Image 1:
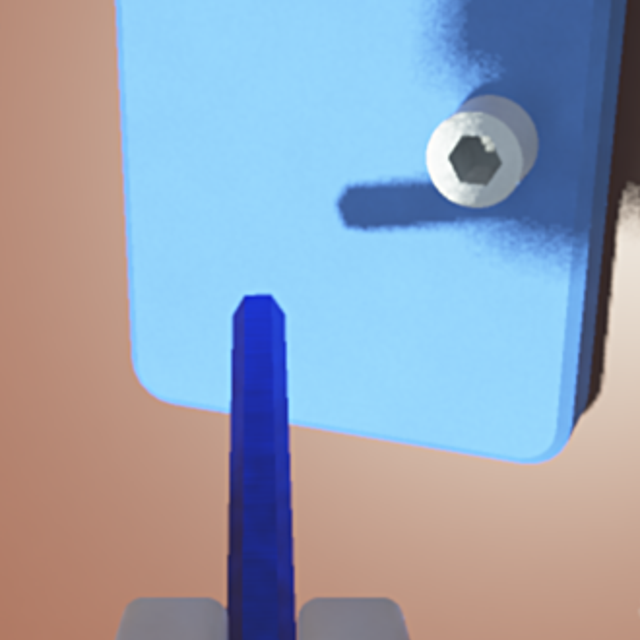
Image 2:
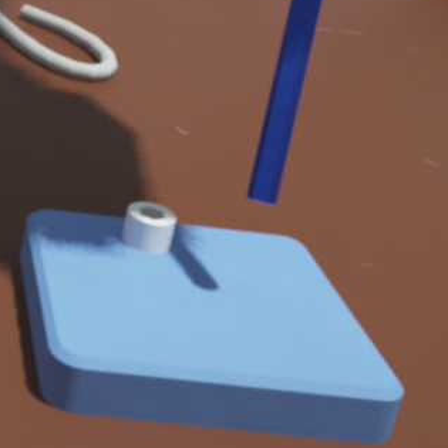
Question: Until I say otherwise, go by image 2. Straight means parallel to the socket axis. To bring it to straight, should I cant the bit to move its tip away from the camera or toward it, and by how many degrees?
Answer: Tip away from the camera, 23°
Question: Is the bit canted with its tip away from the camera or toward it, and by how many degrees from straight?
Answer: Tip toward the camera, 23°
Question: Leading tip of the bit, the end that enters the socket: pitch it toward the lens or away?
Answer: Away
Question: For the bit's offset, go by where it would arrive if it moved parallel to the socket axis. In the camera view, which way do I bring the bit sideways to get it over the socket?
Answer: To the left
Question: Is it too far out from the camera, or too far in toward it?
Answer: Too far in toward the camera, 13.4 mm.
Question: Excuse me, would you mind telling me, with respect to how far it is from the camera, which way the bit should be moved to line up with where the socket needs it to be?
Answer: Farther from the camera
